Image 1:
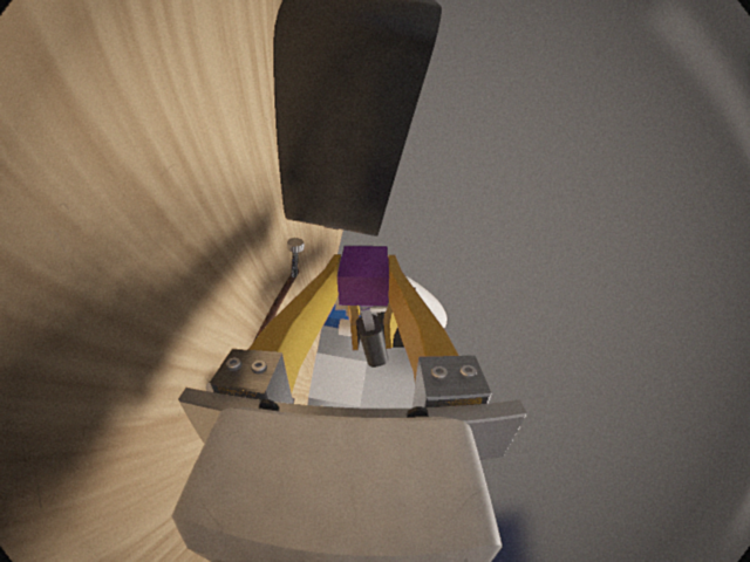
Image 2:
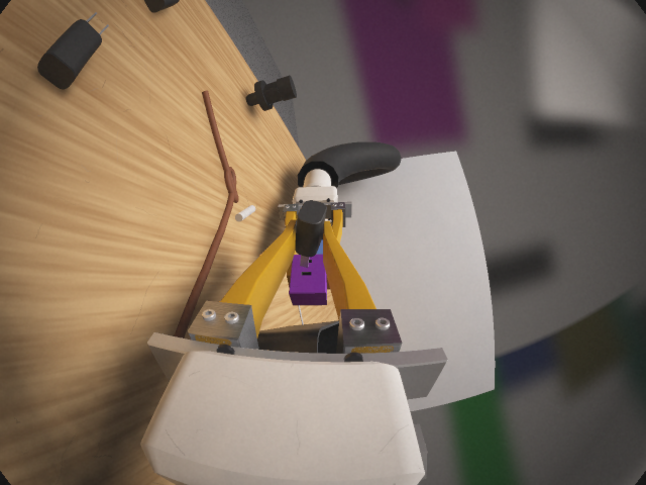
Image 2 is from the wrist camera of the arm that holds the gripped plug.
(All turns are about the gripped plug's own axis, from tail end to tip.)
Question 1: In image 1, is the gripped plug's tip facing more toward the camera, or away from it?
toward

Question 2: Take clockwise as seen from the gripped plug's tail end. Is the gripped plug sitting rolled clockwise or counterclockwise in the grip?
clockwise

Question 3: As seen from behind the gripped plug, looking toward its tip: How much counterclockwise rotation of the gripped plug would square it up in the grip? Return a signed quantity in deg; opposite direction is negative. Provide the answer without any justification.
13.8

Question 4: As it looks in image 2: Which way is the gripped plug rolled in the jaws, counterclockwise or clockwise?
clockwise

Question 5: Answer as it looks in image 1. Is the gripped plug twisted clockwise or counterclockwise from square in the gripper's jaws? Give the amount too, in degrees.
13.8° counterclockwise
